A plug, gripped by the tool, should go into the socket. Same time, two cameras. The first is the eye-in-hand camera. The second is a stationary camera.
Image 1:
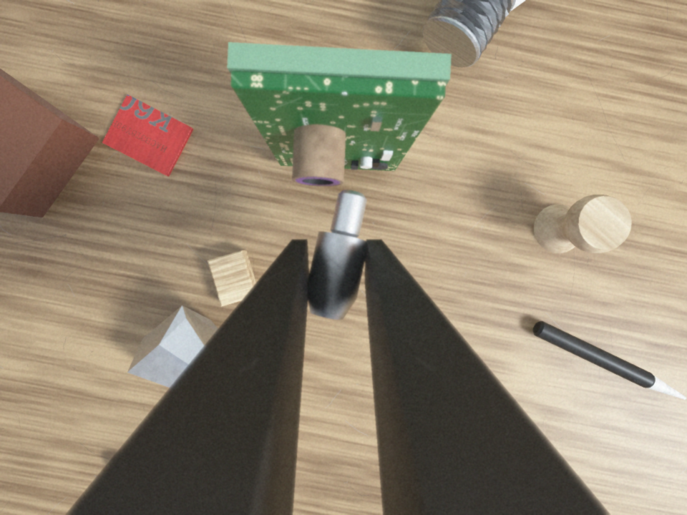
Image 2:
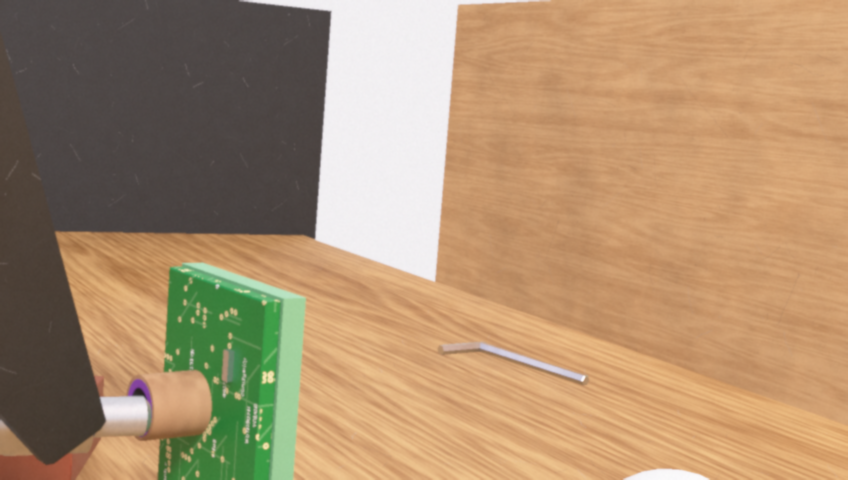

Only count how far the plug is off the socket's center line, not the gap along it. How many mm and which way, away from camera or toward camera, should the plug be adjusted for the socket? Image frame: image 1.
1 mm away from the camera.
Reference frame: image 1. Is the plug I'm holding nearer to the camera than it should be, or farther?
It's nearer than it should be.
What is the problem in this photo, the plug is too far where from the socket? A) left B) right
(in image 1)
B
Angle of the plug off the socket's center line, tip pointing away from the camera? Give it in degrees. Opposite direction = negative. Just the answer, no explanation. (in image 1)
1.3
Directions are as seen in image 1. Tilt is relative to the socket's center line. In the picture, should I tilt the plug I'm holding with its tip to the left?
Yes
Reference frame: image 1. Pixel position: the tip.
[353, 192]
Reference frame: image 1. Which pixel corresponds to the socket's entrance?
[317, 181]
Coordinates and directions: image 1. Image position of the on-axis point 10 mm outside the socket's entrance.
[316, 213]
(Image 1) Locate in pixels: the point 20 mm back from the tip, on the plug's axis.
[339, 256]
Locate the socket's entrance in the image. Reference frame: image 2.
[139, 407]
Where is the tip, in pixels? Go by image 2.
[147, 415]
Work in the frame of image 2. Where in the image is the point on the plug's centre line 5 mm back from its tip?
[126, 416]
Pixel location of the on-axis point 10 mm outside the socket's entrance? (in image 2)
[99, 411]
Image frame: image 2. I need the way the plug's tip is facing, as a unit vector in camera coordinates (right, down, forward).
[0.88, 0.04, 0.47]
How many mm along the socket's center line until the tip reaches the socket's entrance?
3 mm
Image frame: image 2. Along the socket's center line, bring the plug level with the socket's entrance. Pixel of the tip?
[160, 414]
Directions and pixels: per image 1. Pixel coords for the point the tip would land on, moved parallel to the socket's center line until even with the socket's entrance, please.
[353, 182]
